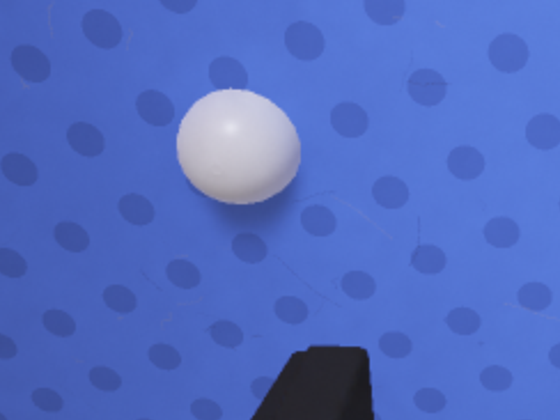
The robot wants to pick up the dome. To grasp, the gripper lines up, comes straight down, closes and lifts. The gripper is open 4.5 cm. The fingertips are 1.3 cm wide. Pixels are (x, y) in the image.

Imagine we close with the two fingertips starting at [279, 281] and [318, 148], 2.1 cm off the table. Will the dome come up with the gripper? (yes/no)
no
